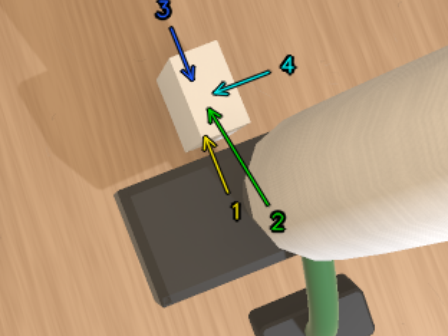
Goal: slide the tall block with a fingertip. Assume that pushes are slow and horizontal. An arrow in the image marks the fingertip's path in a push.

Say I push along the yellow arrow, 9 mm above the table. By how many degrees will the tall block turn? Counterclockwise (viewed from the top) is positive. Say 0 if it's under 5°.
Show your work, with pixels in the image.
The push goes from (227, 192) to (205, 137).
In the image, it goes mostly up.
The center of mass is at (200, 99). Projected to the push's height, it's at (193, 106).
The push's line passes through the center of mass.
Pushing up, through the center of mass, slides it with almost no turn.
Answer: 0
